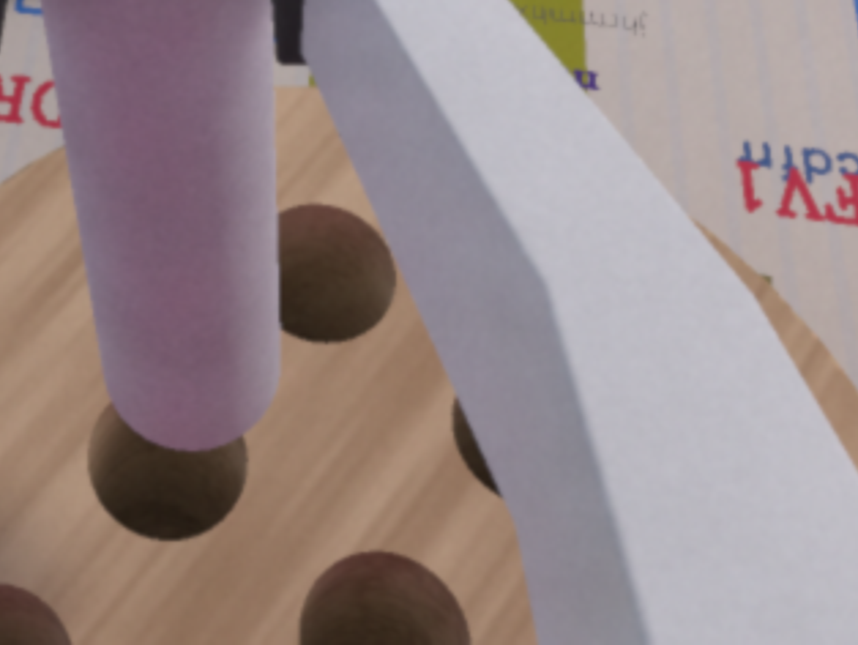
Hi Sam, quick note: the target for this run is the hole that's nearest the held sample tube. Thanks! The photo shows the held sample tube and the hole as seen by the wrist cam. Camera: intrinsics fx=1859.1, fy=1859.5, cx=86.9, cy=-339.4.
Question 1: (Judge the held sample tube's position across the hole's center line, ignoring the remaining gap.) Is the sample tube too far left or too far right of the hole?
right
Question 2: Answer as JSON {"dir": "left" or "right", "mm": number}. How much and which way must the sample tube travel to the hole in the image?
{"dir": "left", "mm": 2.7}
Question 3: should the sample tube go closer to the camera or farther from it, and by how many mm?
farther from the camera, 4.7 mm
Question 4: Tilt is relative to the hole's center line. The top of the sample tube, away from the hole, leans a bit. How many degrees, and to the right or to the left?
3.8° to the left
